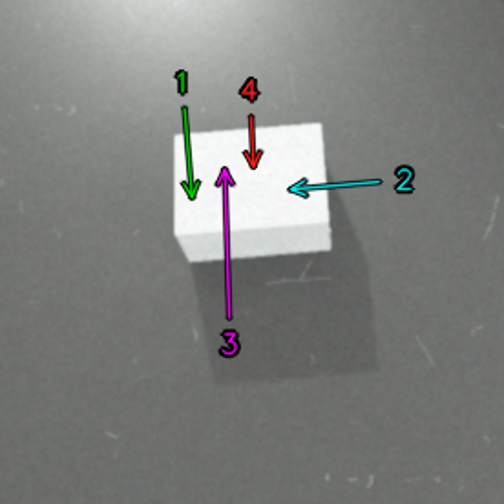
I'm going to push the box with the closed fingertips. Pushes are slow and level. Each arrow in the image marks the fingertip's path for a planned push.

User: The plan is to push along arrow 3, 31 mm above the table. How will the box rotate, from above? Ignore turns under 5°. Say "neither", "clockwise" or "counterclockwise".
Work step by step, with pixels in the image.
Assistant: The push goes from [229, 318] to [224, 169].
In the image, it goes mostly up.
The center of mass is at [254, 193]. Projected to the push's height, it's at [252, 185].
The push's line passes left of the center of mass.
Pushing up, left of the center of mass, turns it clockwise.
Answer: clockwise
